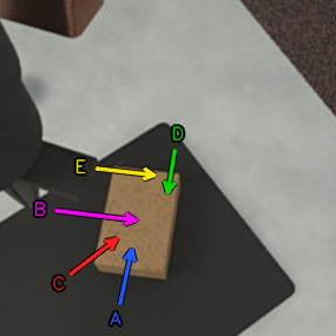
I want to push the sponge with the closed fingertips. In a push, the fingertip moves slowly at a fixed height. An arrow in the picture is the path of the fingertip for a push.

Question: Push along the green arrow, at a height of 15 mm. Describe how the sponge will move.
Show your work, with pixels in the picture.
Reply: The push goes from (174, 150) to (167, 192).
In the picture, it goes mostly down.
The center of mass is at (139, 222).
The push's line passes right of the center of mass.
Pushing down, right of the center of mass, turns it clockwise.
Answer: It slides, and turns clockwise by about 10° (seen from above).
